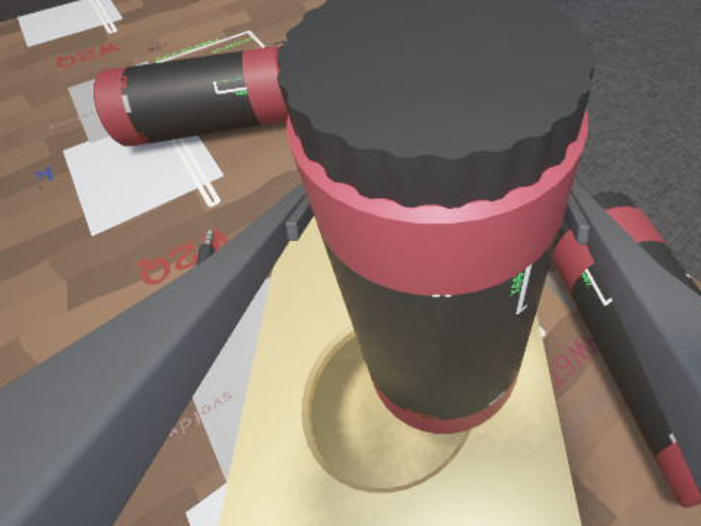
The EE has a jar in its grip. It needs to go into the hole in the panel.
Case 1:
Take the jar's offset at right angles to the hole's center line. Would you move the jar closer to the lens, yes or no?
Yes

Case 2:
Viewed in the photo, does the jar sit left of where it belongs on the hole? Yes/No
No

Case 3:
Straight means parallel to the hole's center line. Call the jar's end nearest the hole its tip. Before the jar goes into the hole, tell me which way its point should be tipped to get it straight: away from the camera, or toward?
Toward
